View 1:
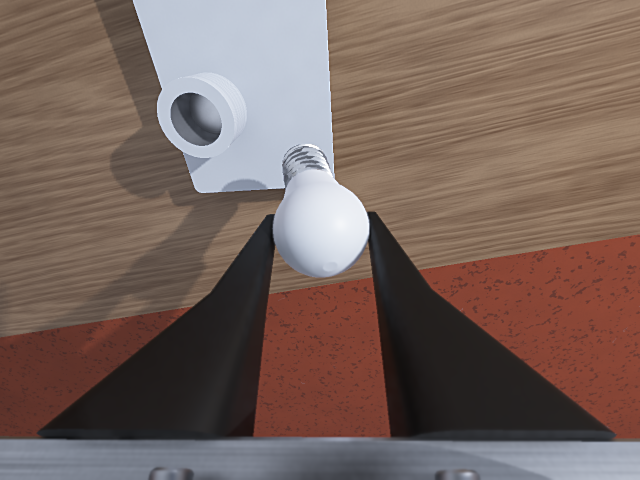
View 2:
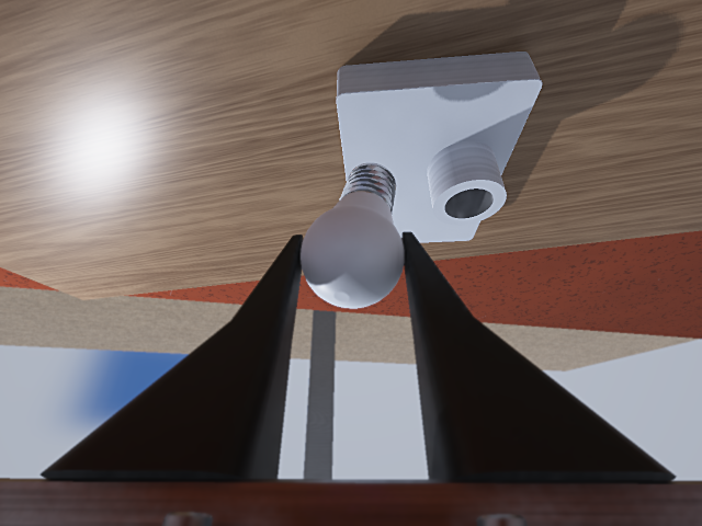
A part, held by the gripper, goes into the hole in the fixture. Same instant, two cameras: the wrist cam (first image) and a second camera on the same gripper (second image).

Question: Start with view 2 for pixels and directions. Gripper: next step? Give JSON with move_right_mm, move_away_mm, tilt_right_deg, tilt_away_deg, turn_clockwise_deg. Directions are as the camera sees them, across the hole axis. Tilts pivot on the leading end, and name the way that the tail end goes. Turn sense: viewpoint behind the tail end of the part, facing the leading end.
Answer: {"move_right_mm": 32.3, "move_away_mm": 24.0, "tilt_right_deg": 7, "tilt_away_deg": 16, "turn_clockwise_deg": 0}

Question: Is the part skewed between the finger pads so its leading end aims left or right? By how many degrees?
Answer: right, 11 deg

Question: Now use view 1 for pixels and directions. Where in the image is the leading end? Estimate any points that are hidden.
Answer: x=304, y=163

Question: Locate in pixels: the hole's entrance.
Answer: x=196, y=120

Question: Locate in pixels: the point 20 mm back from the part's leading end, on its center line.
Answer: x=312, y=197

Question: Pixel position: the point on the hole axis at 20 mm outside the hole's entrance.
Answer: x=171, y=135

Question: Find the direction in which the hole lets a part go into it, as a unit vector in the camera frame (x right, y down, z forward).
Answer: [0.02, -0.55, 0.83]

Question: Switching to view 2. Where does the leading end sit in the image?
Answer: x=371, y=183

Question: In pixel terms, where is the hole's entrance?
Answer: x=468, y=204

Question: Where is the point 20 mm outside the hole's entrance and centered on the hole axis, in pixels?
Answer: x=478, y=249

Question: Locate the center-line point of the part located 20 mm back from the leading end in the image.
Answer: x=361, y=221

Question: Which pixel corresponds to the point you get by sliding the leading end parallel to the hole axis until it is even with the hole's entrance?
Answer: x=371, y=178

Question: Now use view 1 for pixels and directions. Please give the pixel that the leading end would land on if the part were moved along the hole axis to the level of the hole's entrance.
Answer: x=304, y=161

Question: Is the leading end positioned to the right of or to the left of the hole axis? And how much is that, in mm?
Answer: right, 37.6 mm

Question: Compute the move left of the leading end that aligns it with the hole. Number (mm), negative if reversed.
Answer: 37.6
